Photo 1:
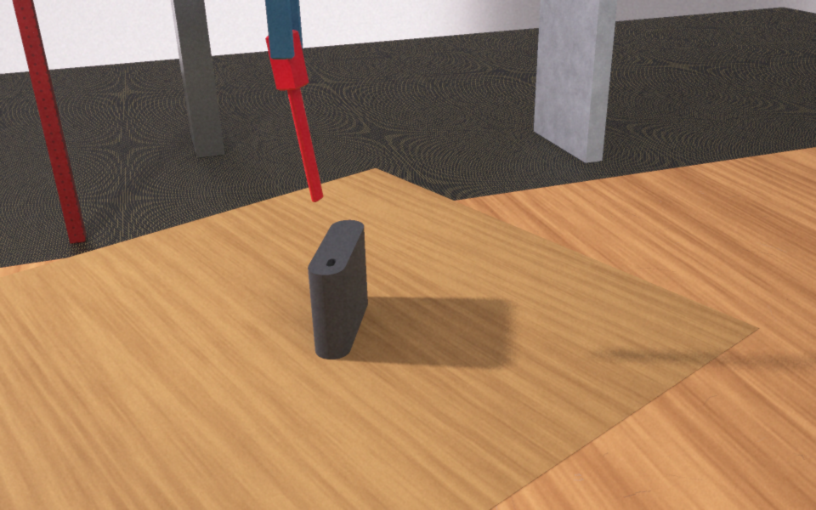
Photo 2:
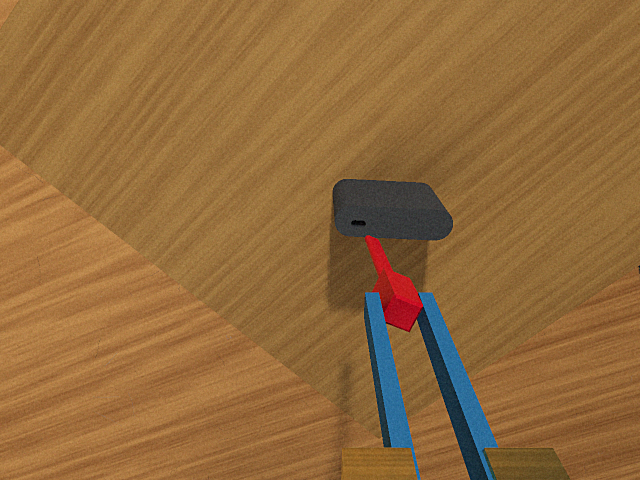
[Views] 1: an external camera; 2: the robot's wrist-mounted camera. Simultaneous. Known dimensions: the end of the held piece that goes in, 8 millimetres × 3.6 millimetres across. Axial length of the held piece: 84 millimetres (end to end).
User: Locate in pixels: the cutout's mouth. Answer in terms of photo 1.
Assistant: (331, 262)
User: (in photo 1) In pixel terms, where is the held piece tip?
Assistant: (317, 199)
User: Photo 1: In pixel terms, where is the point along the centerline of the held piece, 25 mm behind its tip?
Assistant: (307, 153)
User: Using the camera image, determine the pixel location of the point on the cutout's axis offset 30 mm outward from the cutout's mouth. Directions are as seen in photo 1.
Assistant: (327, 209)
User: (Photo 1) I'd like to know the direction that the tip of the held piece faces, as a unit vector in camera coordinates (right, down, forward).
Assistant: [0.15, 0.90, 0.41]
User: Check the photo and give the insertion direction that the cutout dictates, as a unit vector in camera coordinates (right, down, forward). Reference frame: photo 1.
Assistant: [0.02, 0.90, 0.44]
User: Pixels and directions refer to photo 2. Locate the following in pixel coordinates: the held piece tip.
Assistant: (371, 240)
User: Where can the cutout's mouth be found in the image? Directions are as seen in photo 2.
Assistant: (358, 223)
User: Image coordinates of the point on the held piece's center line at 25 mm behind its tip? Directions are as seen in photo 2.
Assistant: (378, 256)
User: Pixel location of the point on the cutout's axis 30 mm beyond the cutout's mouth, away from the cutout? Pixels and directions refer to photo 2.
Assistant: (362, 246)
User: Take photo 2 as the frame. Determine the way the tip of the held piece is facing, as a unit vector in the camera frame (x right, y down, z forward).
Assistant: [-0.01, -0.30, 0.95]
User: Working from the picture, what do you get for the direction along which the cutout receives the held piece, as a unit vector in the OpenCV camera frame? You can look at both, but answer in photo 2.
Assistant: [0.00, -0.42, 0.91]
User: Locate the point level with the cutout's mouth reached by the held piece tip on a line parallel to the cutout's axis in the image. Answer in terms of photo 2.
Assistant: (365, 215)
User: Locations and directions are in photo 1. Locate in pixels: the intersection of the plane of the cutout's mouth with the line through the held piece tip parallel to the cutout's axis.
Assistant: (322, 258)
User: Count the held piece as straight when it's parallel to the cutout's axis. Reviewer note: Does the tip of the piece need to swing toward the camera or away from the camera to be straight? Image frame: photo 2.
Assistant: The tip needs to swing 7° toward the camera.
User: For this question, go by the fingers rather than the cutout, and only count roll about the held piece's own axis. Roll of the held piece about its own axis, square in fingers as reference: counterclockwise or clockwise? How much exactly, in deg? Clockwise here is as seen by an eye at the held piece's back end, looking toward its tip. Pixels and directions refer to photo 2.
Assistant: 23 deg clockwise
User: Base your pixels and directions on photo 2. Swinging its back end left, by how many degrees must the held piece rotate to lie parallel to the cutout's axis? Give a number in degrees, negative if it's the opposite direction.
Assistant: 3
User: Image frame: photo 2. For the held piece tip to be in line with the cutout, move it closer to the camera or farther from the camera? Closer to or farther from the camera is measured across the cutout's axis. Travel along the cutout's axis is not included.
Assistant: farther
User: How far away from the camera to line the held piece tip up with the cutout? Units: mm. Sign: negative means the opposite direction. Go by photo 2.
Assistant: 4.2
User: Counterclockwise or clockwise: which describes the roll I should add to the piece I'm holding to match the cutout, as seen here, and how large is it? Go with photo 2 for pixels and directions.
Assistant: Counterclockwise, 20°.
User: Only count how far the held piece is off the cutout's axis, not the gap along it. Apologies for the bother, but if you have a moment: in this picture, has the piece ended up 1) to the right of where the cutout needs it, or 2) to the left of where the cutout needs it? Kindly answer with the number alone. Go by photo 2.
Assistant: 1
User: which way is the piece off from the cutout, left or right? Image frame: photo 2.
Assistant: right
